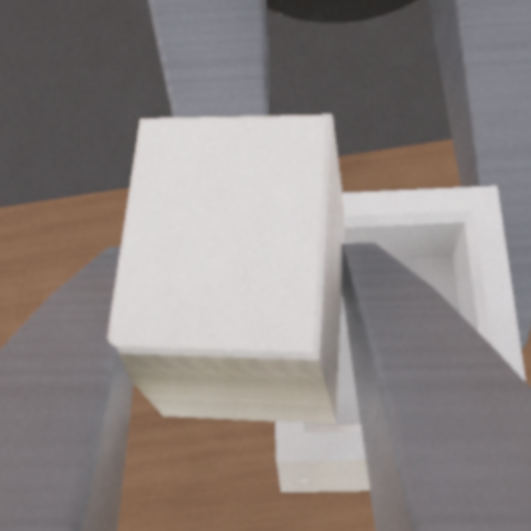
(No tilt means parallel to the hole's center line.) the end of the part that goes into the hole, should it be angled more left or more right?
left

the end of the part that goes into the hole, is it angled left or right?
right

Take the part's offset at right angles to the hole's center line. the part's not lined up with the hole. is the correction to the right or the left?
to the right

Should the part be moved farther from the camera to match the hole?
Yes

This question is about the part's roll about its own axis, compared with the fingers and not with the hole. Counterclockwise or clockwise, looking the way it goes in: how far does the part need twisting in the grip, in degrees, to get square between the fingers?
counterclockwise, 6 degrees

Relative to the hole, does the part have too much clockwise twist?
Yes.

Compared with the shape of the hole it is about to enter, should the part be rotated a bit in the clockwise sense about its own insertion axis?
No

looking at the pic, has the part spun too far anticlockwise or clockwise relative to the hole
clockwise
